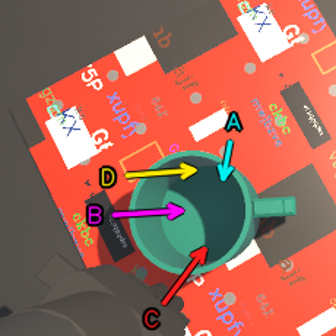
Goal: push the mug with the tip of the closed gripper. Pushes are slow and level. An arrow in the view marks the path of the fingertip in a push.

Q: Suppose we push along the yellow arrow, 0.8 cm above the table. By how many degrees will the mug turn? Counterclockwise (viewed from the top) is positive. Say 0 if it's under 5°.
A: -31
